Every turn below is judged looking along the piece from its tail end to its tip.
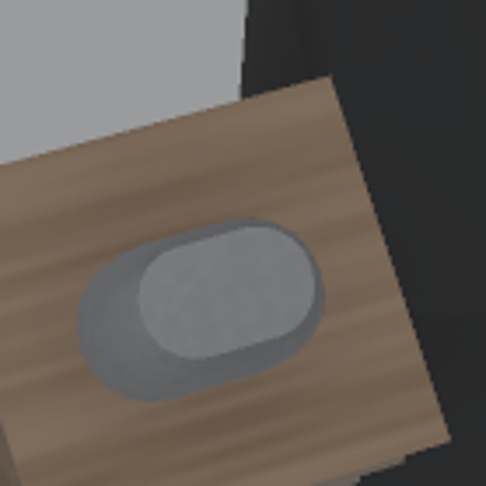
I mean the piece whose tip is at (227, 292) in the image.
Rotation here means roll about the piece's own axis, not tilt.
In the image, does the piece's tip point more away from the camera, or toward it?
toward
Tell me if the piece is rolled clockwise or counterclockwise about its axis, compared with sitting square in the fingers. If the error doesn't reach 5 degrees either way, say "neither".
clockwise
